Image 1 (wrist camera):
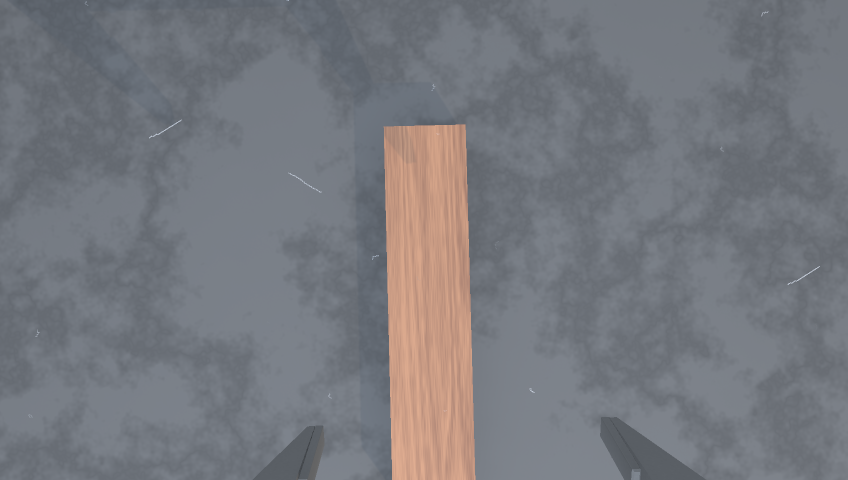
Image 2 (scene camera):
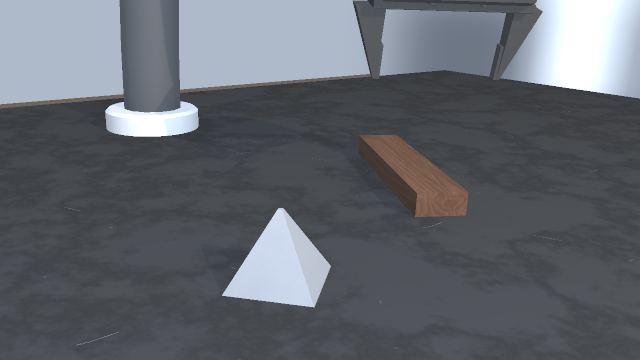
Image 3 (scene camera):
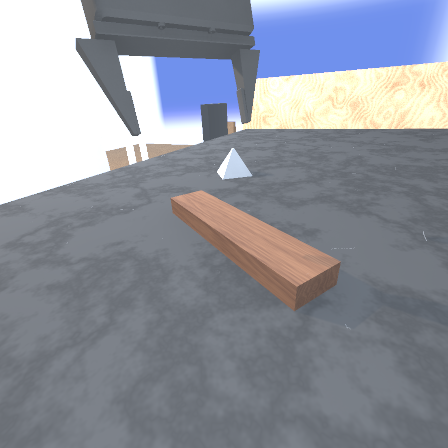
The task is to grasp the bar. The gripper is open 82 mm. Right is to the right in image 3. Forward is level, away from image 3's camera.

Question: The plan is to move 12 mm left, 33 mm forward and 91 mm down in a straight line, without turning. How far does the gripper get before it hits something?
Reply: About 87 mm
